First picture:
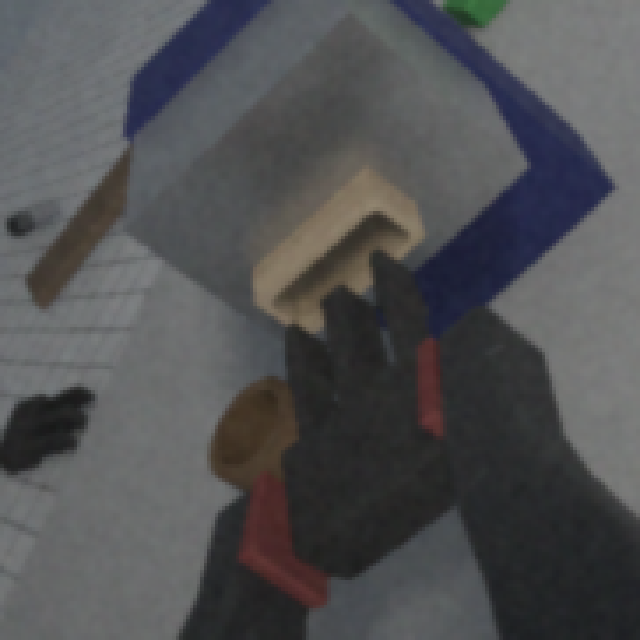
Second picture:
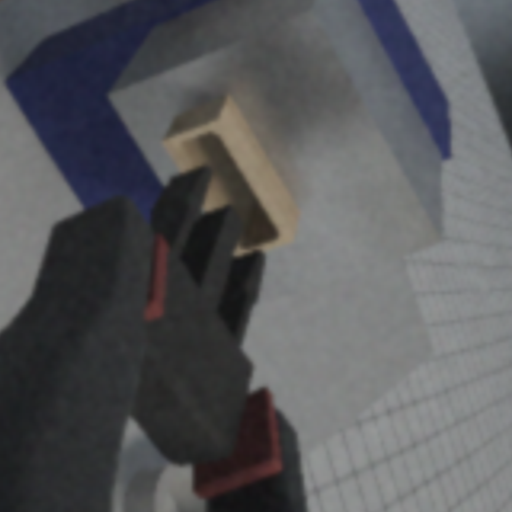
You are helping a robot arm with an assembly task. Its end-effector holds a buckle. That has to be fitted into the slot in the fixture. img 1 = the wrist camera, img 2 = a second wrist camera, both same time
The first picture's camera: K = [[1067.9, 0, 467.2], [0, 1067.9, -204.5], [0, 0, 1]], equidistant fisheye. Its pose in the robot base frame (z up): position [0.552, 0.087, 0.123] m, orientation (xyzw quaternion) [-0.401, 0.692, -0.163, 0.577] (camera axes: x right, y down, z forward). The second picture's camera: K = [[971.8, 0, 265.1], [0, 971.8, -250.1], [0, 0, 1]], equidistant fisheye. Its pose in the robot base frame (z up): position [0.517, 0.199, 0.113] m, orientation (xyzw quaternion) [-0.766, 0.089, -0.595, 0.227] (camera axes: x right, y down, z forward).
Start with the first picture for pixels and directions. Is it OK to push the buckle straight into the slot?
Yes. It's lined up and straight, so push it straight in.
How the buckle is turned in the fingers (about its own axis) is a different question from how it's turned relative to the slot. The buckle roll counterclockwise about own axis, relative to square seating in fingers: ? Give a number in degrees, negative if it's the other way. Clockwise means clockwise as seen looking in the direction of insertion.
0
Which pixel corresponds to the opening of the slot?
(340, 271)
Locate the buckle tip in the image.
(346, 301)
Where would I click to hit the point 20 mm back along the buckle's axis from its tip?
(367, 396)
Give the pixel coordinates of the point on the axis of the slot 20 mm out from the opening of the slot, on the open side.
(359, 359)
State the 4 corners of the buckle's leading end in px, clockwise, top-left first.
(282, 329), (378, 246), (411, 270), (317, 352)
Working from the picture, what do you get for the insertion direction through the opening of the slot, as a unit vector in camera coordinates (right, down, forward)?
[-0.22, -0.18, 0.96]
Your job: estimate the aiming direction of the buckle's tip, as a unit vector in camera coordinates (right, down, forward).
[-0.22, -0.18, 0.96]
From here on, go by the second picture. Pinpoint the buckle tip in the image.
(219, 218)
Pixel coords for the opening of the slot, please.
(228, 192)
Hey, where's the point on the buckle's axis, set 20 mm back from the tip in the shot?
(189, 299)
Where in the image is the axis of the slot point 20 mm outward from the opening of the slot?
(201, 267)
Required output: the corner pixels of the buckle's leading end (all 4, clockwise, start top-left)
(170, 176), (207, 163), (267, 257), (230, 269)
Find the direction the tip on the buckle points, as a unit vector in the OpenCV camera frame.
[0.15, -0.12, 0.98]
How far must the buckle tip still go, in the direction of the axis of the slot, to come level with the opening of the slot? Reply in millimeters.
7.3 mm
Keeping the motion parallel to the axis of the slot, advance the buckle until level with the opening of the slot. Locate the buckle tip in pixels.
(228, 192)
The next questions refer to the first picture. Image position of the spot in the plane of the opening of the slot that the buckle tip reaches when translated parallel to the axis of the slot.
(340, 271)
